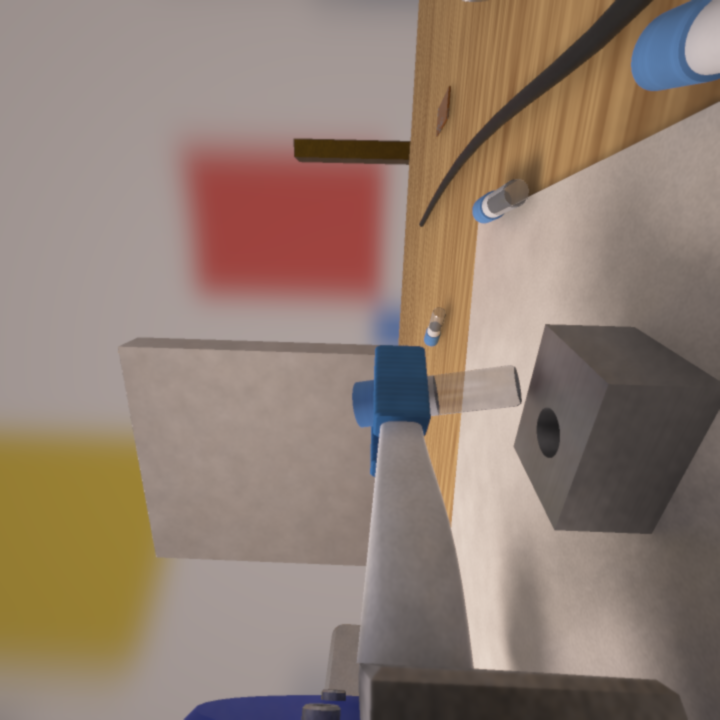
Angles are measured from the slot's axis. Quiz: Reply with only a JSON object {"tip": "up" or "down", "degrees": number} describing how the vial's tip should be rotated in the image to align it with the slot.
{"tip": "down", "degrees": 8.7}
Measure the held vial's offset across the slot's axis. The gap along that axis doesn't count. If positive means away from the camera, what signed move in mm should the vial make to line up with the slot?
-7.2 mm
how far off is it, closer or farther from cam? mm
farther, 7.2 mm
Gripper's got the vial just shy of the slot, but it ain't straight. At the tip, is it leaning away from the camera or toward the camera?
Toward
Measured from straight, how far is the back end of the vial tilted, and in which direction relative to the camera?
15.5°, away from the camera
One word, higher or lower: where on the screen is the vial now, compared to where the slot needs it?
higher
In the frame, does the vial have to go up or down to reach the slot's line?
It has to go down in the frame.
